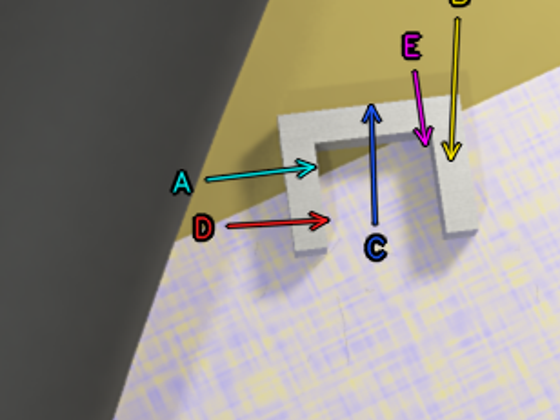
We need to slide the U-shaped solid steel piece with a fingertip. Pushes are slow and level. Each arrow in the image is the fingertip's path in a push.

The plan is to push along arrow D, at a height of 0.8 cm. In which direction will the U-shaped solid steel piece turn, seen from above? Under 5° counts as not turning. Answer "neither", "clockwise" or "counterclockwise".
counterclockwise

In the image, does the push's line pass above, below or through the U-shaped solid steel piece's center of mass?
Below it

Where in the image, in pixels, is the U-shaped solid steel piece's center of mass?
(374, 161)

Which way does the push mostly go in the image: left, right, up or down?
right

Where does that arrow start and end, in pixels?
From (228, 226) to (326, 220)
